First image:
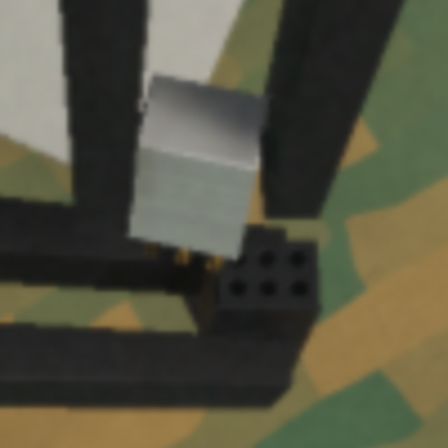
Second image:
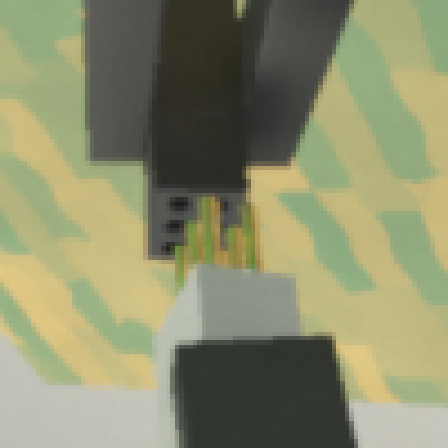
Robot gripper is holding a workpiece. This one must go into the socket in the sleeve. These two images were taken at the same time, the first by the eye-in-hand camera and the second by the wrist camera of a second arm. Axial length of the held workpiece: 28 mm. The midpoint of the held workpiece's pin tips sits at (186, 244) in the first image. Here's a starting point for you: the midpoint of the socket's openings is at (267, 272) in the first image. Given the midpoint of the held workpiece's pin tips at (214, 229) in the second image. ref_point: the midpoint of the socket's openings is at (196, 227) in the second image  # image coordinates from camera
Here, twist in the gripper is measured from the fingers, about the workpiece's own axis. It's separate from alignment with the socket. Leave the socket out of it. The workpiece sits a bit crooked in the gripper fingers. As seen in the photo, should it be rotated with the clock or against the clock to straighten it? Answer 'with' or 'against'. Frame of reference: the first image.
against
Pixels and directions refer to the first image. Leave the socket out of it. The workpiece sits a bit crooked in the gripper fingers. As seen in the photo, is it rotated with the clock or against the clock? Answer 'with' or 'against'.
with
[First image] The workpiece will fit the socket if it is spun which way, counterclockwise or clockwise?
counterclockwise
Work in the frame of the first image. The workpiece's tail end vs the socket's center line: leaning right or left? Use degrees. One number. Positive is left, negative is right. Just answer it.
1
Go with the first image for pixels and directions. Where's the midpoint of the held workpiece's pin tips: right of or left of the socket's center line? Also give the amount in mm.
left, 9.4 mm
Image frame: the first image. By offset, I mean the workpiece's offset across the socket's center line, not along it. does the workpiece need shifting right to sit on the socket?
yes
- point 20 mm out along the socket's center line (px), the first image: (291, 200)
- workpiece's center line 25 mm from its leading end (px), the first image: (201, 134)
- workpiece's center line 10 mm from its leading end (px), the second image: (224, 333)
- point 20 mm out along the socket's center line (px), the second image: (203, 430)
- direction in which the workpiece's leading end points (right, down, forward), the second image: [-0.02, -0.76, 0.65]
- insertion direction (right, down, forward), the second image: [0.01, -0.77, 0.64]
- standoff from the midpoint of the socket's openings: 6.7 mm
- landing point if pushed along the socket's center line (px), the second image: (211, 164)
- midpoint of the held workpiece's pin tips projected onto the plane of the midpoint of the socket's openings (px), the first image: (182, 267)
